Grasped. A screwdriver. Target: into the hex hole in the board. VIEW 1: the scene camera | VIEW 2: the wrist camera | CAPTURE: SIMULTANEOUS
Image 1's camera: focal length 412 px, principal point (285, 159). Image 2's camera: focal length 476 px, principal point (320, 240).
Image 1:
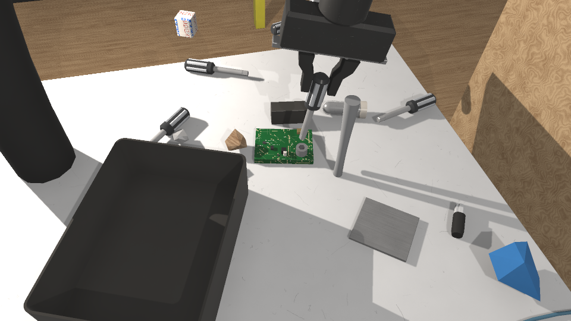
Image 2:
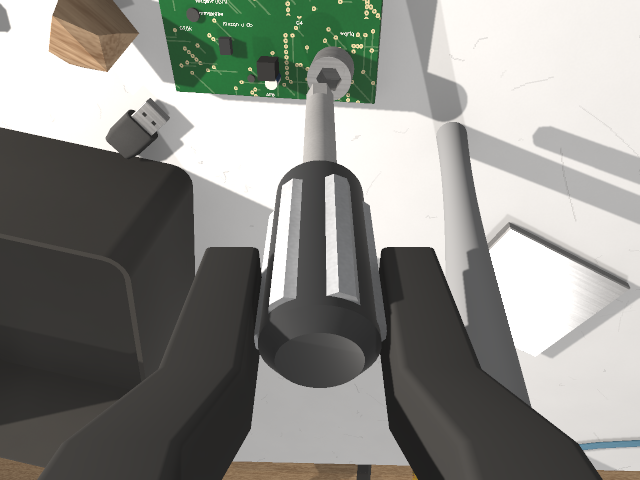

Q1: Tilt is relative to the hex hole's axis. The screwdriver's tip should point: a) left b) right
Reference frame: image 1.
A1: b
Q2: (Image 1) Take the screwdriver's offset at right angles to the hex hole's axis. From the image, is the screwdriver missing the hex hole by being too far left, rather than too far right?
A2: Yes
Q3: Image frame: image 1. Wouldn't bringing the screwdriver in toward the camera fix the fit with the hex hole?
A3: Yes
